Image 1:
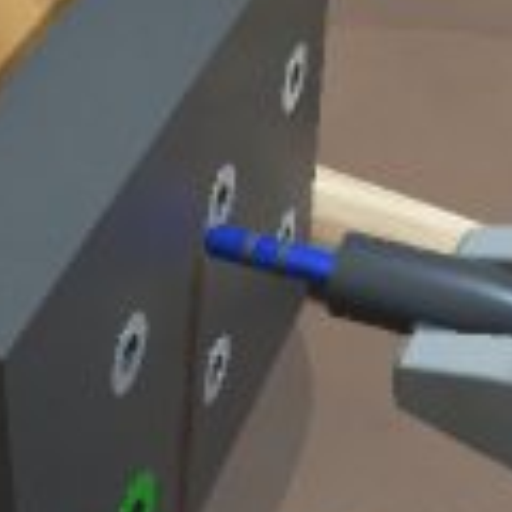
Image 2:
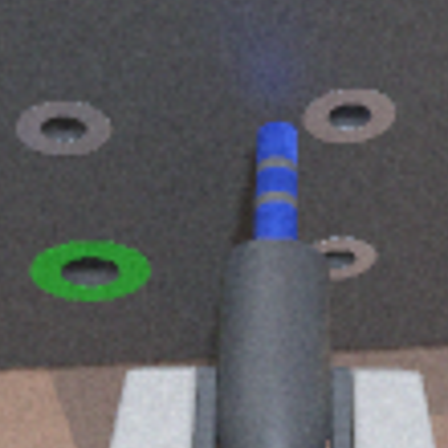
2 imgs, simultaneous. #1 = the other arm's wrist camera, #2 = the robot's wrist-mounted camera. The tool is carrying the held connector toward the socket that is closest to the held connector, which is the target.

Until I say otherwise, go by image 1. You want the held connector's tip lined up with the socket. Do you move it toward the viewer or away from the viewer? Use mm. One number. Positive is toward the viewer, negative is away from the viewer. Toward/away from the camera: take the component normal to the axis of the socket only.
-4.8
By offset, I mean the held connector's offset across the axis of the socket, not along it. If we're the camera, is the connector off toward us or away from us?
toward us
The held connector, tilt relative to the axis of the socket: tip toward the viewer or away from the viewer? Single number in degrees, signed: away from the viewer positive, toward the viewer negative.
5
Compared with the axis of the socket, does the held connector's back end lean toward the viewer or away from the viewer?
toward
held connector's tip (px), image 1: (210, 239)
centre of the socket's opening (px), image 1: (220, 201)
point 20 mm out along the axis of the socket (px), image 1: (409, 247)
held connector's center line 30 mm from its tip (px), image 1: (502, 314)
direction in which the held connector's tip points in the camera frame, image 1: [-0.92, -0.23, 0.33]
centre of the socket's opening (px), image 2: (349, 116)
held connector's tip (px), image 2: (277, 130)
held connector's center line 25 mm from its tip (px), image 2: (273, 391)
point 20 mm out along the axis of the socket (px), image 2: (372, 323)
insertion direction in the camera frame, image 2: [-0.08, -0.83, 0.56]
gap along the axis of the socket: 1.2 mm
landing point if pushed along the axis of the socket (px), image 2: (276, 118)
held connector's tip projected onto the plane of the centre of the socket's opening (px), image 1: (199, 236)
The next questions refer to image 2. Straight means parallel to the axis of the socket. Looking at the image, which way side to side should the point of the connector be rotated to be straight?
Left
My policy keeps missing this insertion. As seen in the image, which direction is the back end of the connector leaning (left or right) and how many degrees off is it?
Left, 4 degrees
